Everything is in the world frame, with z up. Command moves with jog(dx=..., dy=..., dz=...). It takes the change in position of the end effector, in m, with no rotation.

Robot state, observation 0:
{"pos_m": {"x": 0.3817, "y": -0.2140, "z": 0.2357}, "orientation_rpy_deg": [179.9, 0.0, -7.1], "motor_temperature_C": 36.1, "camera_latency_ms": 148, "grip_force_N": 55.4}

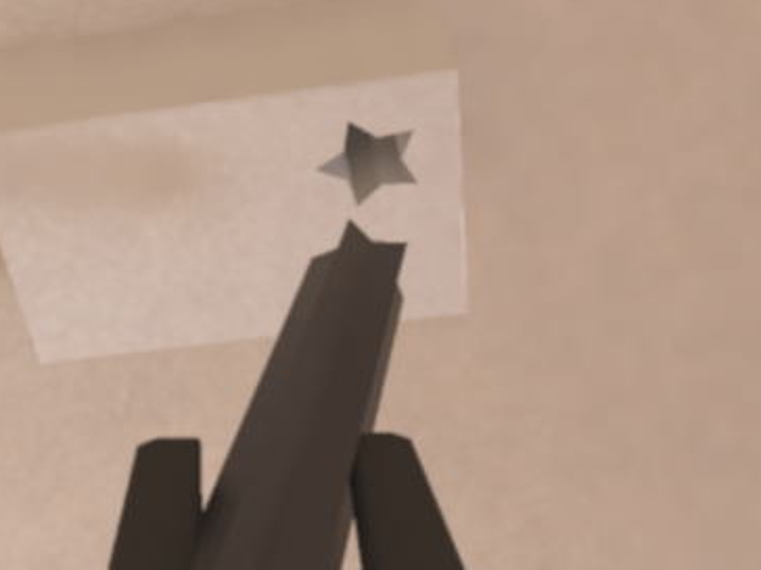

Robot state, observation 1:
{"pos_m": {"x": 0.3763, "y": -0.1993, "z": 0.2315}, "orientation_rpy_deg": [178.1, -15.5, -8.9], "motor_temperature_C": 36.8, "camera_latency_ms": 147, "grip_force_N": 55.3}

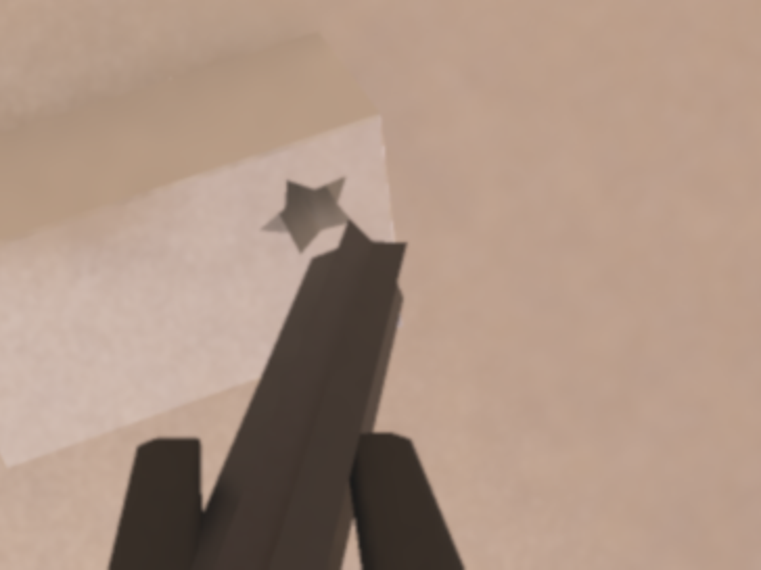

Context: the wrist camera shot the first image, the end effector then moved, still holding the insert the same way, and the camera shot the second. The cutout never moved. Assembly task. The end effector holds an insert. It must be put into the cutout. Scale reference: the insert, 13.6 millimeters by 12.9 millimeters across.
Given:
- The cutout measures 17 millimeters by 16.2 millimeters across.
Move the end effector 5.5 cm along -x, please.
jog(dx=-0.0550, dy=0.0000, dz=0.0000)
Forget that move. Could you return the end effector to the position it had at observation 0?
jog(dx=0.0054, dy=-0.0147, dz=0.0042)
